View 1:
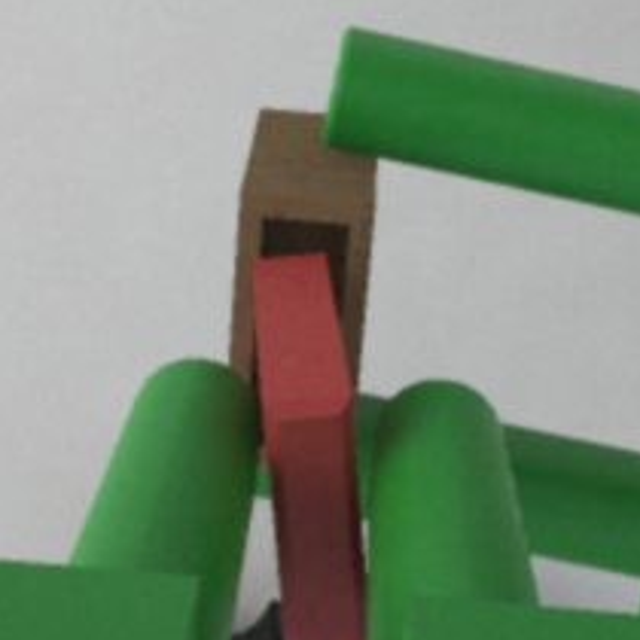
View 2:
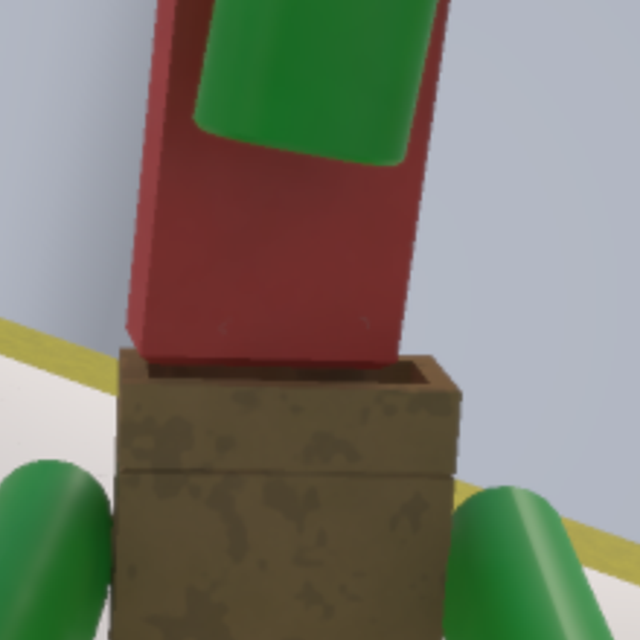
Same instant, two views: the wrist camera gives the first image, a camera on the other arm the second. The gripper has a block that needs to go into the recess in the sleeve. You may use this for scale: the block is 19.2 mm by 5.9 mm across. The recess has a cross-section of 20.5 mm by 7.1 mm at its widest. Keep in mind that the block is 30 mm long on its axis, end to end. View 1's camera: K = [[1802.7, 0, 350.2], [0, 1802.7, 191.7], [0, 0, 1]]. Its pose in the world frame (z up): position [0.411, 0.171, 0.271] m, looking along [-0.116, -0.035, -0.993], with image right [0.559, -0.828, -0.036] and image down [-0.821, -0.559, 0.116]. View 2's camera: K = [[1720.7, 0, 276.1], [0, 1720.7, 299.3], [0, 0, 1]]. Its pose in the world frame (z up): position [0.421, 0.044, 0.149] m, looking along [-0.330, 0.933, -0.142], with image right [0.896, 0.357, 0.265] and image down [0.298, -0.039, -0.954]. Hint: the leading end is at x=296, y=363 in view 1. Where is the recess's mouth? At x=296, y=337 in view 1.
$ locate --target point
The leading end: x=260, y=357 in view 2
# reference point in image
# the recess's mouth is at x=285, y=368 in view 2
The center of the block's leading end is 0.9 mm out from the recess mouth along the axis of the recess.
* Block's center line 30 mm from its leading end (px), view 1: x=319, y=536
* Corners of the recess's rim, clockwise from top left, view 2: x=145, y=353, x=412, y=360, x=431, y=384, x=148, y=377
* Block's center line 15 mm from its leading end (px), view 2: x=284, y=158
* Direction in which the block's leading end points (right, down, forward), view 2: [-0.12, 0.95, 0.29]
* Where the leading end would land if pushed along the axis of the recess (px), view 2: x=259, y=368
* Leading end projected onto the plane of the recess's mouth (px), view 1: x=297, y=359
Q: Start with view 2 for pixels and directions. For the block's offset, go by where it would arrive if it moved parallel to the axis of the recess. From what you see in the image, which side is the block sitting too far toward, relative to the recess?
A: The left
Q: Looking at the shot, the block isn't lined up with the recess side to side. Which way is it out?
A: Left
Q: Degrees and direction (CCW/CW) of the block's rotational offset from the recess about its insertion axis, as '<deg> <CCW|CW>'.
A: 8.9 CCW
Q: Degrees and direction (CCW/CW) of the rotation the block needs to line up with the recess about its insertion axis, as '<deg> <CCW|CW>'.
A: 8.9 CW
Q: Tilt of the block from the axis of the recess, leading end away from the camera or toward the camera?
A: Away
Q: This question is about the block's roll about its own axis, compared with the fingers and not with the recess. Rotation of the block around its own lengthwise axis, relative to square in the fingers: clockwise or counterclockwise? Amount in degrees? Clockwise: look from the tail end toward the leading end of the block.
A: Counterclockwise, 9.1 degrees
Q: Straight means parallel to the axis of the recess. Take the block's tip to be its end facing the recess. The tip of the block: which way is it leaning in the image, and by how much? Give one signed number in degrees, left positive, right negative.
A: 3.6°
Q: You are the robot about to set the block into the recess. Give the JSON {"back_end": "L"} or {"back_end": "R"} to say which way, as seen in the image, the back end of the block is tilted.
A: {"back_end": "R"}
